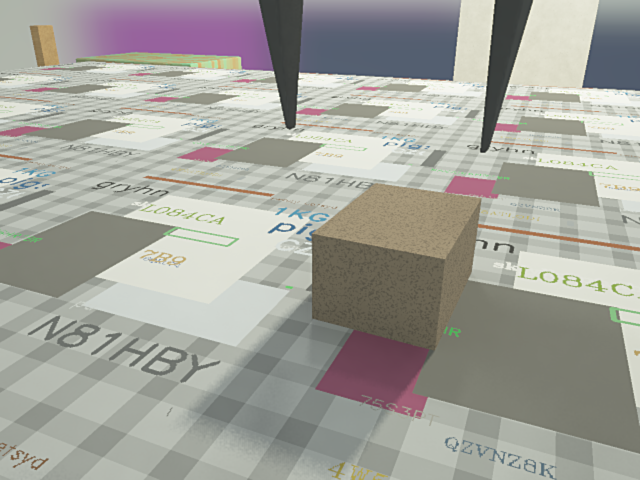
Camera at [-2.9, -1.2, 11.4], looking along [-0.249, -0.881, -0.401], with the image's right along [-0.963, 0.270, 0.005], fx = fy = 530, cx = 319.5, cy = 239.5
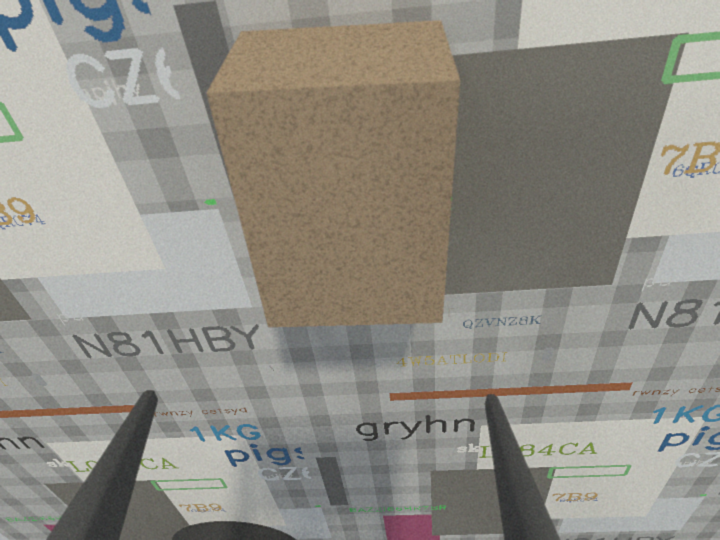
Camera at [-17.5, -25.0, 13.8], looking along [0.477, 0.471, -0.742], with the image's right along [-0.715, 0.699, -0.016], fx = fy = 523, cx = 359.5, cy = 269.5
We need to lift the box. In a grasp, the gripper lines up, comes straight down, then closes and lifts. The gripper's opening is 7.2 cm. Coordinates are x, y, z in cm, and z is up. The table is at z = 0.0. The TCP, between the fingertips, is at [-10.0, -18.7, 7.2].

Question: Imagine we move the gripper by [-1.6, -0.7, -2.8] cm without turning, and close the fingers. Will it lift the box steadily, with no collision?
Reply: No.
